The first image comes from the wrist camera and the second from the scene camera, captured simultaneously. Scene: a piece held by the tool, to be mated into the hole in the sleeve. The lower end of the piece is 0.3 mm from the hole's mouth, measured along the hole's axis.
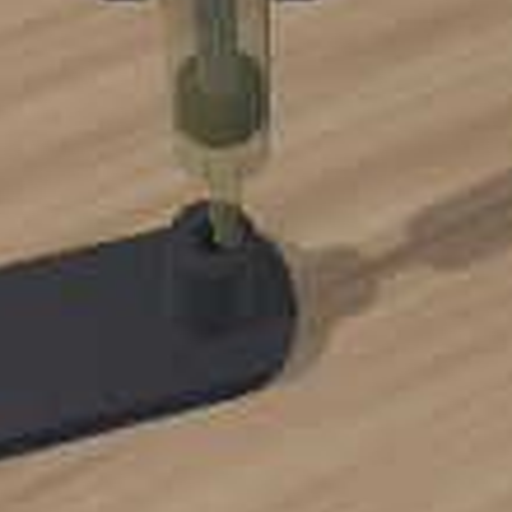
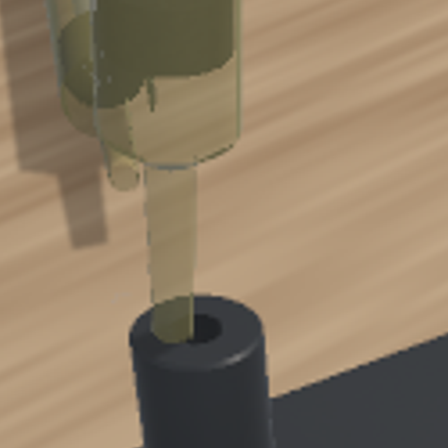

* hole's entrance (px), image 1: x=212, y=236
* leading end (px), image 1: x=227, y=235
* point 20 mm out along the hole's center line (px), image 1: x=216, y=166
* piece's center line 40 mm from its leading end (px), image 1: x=218, y=61
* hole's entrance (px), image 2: x=196, y=329
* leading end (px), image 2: x=173, y=330
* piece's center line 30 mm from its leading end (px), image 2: x=166, y=39
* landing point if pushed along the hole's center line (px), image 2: x=173, y=333
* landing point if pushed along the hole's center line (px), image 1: x=227, y=236
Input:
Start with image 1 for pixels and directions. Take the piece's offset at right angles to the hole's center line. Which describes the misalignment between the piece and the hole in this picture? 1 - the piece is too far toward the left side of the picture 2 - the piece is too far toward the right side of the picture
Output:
2
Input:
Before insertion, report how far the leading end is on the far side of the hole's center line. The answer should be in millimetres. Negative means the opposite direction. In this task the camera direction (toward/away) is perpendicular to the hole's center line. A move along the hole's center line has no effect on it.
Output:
+0.2
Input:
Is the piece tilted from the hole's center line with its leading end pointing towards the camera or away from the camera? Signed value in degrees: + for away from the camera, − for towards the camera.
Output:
-4
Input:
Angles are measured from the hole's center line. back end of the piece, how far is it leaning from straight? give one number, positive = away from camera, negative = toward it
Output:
+4°
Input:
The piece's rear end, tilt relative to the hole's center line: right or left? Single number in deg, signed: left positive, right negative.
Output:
+4
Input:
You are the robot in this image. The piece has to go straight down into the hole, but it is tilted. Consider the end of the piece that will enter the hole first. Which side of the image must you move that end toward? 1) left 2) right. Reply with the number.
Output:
1
